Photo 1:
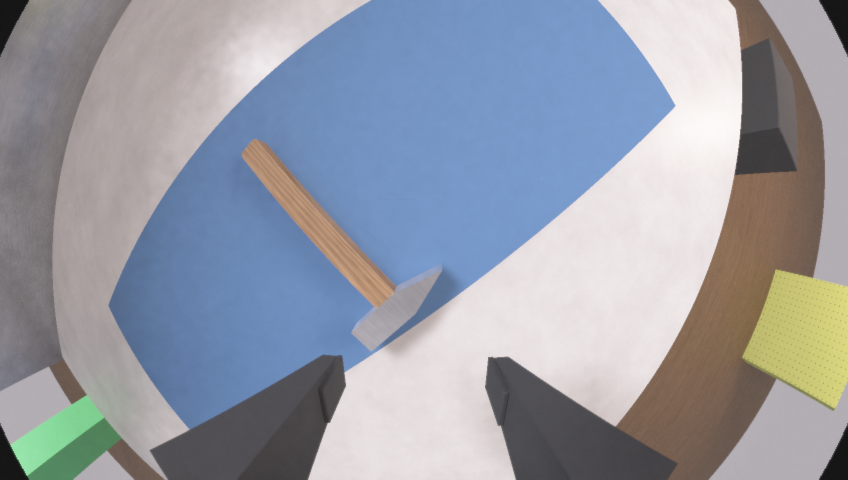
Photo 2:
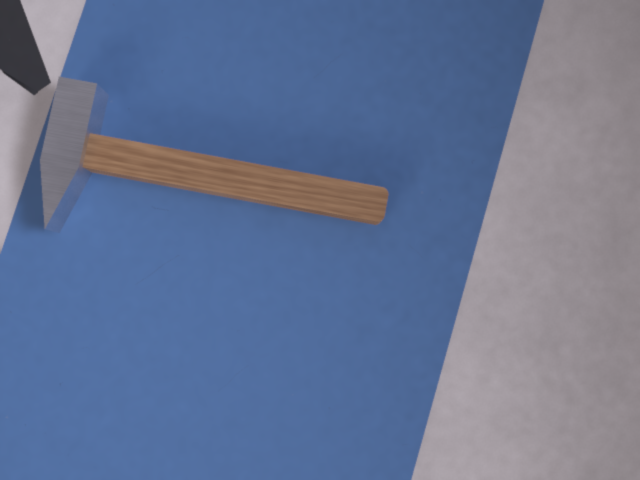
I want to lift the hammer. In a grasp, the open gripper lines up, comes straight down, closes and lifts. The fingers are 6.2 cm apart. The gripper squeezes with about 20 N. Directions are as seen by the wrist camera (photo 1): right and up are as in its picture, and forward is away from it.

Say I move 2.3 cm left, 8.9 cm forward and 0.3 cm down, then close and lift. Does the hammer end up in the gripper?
Yes.

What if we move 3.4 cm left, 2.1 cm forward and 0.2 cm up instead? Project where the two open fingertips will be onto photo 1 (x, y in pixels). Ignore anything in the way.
[294, 344] and [410, 352]

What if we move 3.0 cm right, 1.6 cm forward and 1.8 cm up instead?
[414, 323] and [540, 319]

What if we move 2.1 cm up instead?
[340, 326] and [489, 327]

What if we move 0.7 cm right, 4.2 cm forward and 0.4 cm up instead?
[375, 334] and [484, 334]
